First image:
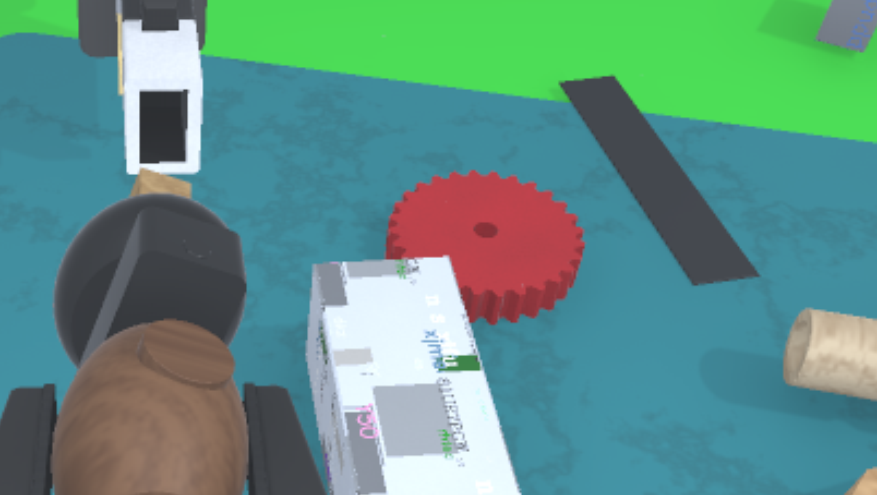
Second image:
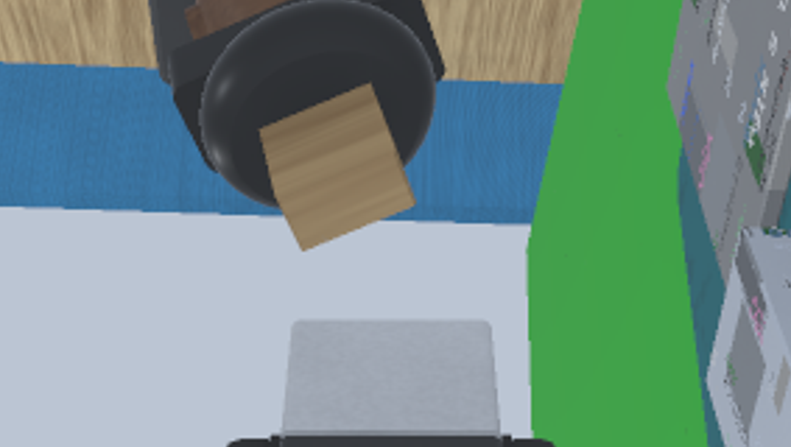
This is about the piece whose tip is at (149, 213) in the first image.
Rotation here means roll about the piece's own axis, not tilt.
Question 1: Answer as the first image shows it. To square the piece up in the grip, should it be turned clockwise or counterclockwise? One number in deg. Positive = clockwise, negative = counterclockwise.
-20
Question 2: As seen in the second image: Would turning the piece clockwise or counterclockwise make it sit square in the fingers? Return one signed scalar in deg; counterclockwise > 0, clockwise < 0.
-20
